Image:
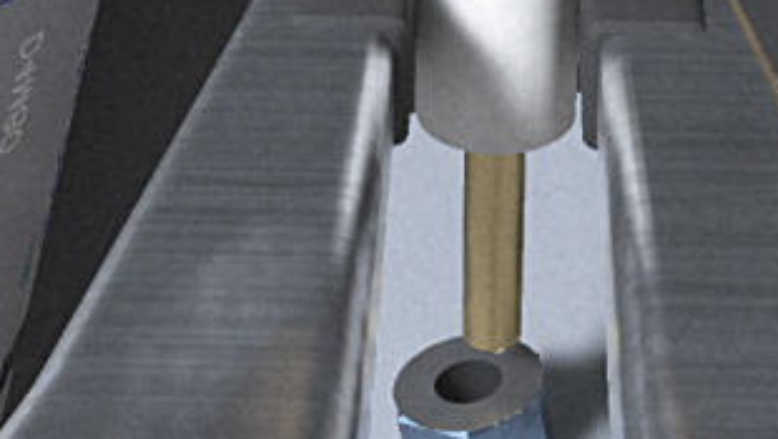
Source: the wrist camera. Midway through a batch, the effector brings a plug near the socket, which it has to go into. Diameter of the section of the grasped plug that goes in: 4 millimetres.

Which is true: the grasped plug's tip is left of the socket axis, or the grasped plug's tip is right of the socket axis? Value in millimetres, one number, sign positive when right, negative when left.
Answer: 2
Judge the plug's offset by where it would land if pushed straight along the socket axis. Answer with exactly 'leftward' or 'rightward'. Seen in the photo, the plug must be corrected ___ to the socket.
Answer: leftward
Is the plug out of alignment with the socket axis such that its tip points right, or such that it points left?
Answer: Left
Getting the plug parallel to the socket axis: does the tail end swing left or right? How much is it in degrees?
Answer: Left, 9.5°
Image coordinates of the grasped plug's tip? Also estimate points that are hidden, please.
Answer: x=491, y=339
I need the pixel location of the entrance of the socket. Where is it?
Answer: x=468, y=382
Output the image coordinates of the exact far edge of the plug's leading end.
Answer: x=489, y=327
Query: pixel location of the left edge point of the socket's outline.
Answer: x=434, y=388
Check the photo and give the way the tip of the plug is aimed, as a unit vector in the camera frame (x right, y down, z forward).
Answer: [-0.01, 0.89, 0.46]
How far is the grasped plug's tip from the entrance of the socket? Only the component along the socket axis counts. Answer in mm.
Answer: 3 mm
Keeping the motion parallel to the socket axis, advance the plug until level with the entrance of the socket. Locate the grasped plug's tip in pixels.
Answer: x=499, y=378
